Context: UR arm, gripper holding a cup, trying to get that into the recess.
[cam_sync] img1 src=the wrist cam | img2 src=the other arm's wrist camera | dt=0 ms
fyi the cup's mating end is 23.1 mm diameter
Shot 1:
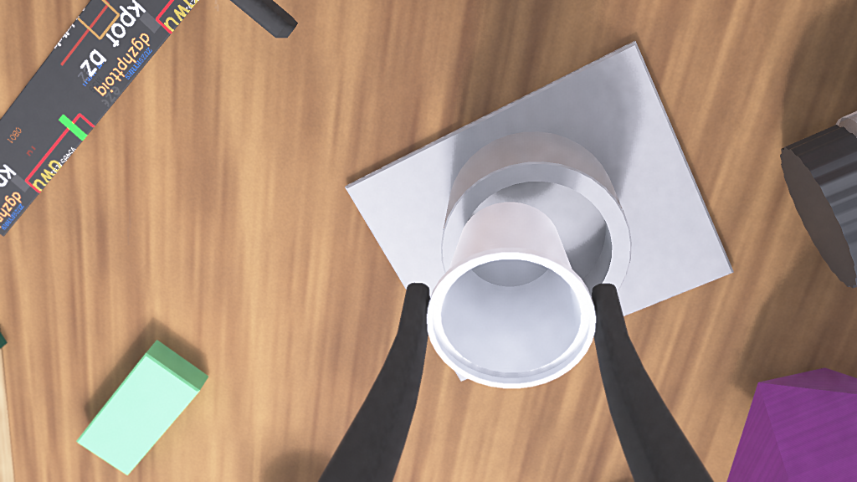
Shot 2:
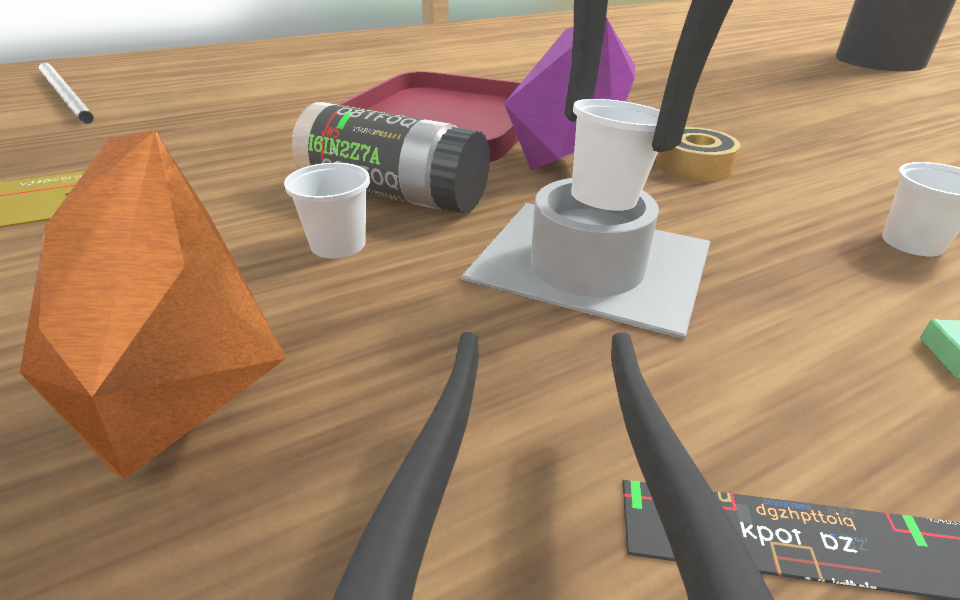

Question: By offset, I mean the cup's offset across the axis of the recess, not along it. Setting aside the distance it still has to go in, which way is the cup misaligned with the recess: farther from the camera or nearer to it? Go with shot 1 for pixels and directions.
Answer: Nearer
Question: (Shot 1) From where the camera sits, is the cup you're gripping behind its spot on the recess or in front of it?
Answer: In front
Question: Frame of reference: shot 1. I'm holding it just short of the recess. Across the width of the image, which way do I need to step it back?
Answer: To the right.
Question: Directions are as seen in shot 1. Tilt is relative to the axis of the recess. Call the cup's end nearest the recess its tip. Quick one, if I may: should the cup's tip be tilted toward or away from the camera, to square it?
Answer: Away
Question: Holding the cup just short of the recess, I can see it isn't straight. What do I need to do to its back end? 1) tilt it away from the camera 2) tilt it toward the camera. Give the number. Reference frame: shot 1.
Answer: 2
